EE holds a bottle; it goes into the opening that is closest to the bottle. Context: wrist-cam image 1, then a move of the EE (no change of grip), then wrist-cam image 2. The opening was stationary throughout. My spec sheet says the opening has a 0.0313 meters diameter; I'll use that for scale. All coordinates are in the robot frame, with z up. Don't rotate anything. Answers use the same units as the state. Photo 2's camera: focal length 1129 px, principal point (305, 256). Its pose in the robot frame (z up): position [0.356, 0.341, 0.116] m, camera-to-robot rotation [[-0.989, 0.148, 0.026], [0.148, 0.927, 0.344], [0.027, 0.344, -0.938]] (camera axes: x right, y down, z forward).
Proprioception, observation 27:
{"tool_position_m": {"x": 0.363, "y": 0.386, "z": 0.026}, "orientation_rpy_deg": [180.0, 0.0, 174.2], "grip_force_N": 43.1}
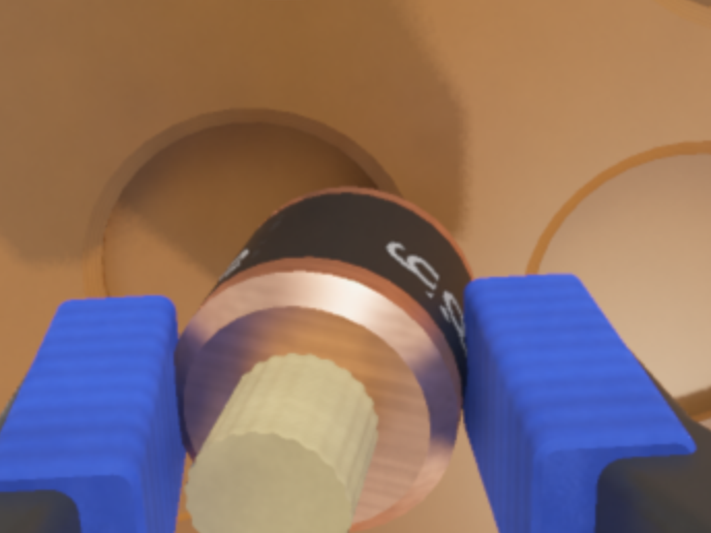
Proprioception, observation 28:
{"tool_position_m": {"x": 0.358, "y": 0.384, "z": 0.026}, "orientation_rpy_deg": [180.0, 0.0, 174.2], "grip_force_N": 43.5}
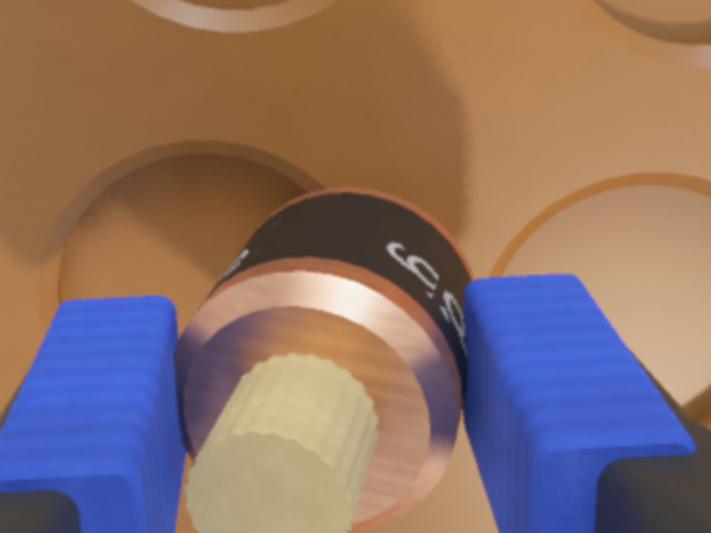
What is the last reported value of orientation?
[180.0, 0.0, 174.2]
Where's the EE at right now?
{"x": 0.358, "y": 0.384, "z": 0.026}
